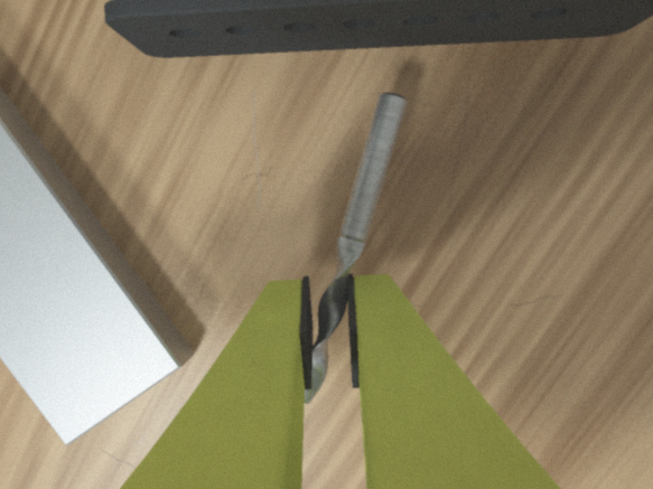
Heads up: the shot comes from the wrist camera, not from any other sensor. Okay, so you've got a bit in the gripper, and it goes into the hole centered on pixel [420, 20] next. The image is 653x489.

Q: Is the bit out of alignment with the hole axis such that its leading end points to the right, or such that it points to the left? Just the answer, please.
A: right
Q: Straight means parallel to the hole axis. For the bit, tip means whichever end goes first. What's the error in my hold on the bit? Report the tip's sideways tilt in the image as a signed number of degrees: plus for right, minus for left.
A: 15°
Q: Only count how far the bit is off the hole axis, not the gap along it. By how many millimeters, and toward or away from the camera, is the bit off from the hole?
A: 6.1 mm away from the camera.
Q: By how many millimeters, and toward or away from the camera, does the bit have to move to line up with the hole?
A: 6.1 mm toward the camera.
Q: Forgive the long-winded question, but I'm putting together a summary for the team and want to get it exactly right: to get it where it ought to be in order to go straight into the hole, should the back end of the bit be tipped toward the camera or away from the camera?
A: Away
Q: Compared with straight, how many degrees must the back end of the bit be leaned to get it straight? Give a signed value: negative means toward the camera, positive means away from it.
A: +4°
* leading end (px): (394, 96)
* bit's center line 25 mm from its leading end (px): (353, 234)
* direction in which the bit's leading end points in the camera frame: [0.25, -0.95, -0.18]
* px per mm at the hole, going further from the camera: 1.8
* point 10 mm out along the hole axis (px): (418, 85)
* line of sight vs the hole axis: 75°
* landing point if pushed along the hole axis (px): (396, 32)
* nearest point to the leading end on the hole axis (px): (417, 88)
